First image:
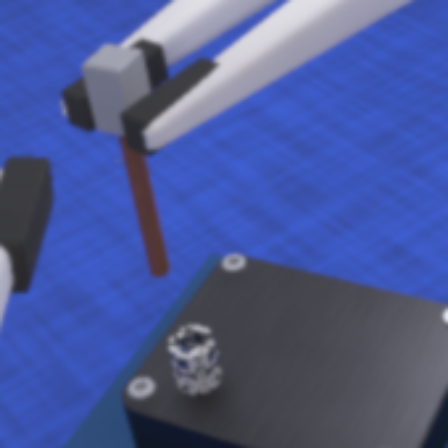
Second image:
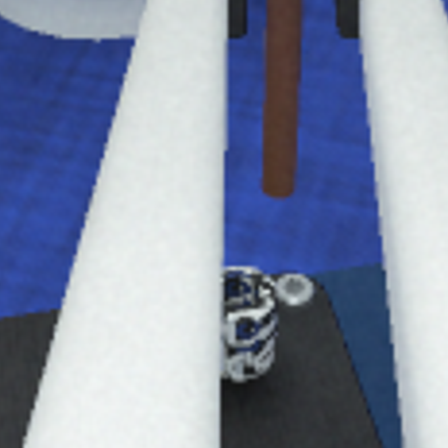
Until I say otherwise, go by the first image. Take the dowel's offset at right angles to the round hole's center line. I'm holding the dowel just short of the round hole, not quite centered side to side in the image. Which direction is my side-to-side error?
Leftward.

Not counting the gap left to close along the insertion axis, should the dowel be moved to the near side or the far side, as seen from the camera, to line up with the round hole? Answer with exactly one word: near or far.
near
